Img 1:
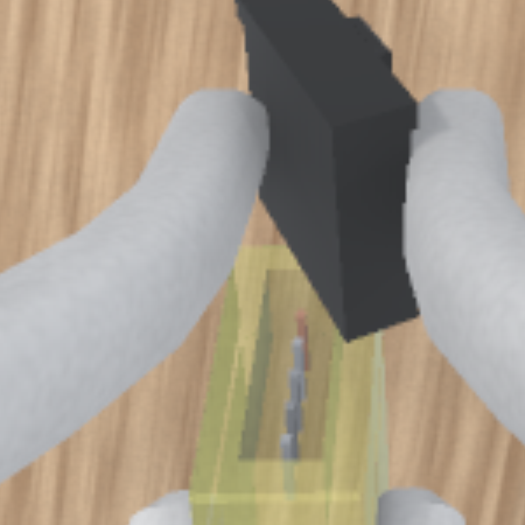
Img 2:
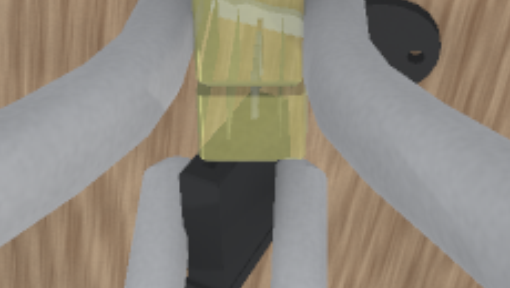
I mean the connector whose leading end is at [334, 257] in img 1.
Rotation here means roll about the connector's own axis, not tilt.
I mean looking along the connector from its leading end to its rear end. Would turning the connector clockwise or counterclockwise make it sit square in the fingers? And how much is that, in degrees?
Counterclockwise, 26°

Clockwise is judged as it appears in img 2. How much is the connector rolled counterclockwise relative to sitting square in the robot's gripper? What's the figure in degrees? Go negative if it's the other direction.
-26
